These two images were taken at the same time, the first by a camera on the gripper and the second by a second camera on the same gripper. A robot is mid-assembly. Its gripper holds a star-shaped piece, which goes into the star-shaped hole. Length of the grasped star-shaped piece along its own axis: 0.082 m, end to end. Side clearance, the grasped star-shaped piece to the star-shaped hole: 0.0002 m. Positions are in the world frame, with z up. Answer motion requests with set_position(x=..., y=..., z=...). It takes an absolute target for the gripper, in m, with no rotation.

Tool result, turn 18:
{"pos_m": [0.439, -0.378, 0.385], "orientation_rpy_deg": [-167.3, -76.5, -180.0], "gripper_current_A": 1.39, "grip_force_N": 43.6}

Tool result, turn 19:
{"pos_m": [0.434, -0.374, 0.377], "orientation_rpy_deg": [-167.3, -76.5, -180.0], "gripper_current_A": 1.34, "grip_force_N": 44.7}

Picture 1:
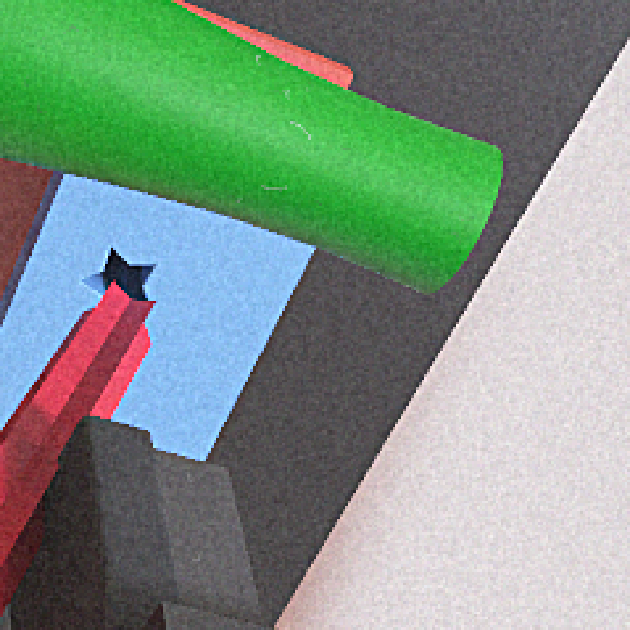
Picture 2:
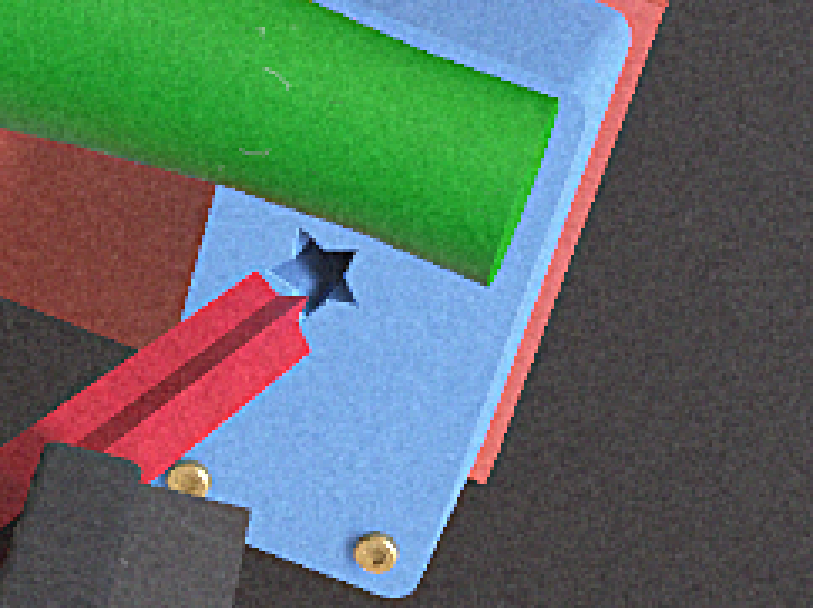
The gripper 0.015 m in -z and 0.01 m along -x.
set_position(x=0.424, y=-0.374, z=0.362)
